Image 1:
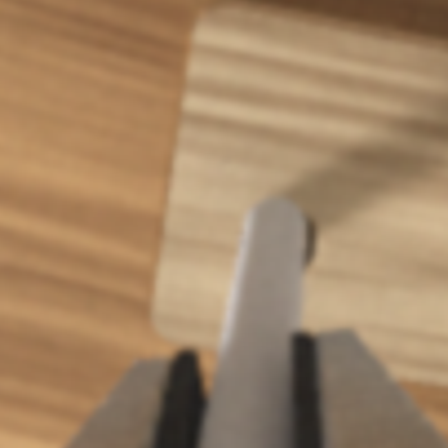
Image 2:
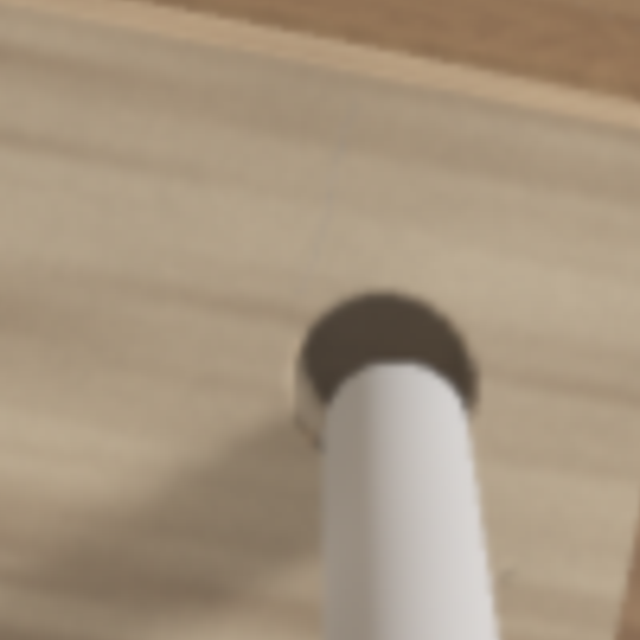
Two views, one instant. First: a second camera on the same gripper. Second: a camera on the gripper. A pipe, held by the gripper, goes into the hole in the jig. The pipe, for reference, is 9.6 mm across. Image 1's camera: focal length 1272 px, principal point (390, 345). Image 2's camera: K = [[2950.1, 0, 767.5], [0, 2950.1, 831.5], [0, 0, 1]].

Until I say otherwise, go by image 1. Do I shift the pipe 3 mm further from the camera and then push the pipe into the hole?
Not yet. Tilt the pipe's back end 2° to the right and 2° further from the camera, pivoting on its tip. Then make that move, and guide it straight in.
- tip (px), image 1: (275, 226)
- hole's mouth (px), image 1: (280, 244)
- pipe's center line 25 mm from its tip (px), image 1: (270, 271)
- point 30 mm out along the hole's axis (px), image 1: (283, 309)
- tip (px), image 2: (396, 432)
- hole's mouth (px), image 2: (383, 384)
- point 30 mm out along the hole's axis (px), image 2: (369, 506)
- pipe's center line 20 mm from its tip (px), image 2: (402, 525)
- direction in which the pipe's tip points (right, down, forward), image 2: [-0.13, -0.41, 0.90]
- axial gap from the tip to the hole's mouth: 0 mm
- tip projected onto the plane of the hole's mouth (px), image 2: (396, 430)
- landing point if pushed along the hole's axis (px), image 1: (275, 225)

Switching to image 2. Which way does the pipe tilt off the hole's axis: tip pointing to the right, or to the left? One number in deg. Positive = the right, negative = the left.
-2

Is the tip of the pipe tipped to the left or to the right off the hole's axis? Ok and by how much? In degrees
2° left

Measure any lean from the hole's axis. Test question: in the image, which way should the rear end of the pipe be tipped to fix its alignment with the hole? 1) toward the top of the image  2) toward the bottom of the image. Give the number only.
1

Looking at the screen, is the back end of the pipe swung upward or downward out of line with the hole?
downward
